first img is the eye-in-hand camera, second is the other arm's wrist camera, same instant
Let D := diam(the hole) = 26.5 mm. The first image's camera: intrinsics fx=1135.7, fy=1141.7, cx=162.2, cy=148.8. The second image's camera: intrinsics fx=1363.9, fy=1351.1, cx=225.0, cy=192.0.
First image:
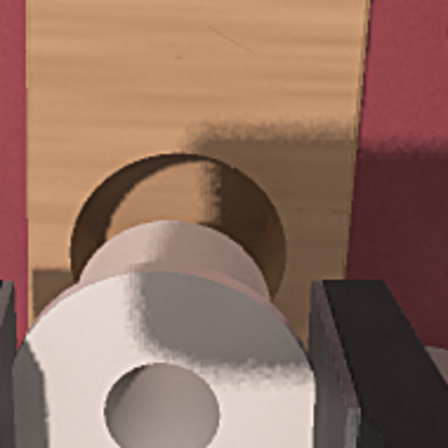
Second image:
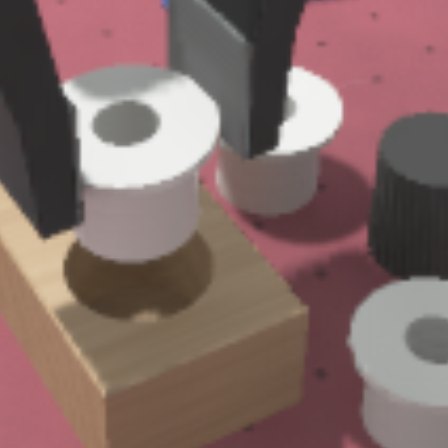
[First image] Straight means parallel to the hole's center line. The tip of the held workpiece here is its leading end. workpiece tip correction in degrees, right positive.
-3

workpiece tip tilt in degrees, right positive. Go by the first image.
3

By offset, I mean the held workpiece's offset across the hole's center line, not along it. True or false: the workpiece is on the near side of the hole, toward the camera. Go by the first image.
False

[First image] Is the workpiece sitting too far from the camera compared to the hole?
Yes
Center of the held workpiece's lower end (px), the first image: (172, 311)
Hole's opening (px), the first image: (178, 255)
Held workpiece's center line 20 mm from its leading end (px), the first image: (162, 410)
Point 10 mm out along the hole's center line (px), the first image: (179, 292)
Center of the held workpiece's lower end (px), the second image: (135, 214)
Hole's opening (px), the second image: (139, 265)
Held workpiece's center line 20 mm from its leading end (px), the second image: (126, 126)
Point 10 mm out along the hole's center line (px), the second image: (137, 224)
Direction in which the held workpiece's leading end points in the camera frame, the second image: [0.02, 0.71, 0.70]
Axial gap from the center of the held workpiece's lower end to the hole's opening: 13.3 mm
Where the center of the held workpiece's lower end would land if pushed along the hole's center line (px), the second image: (136, 269)
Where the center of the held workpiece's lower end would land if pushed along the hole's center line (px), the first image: (171, 260)
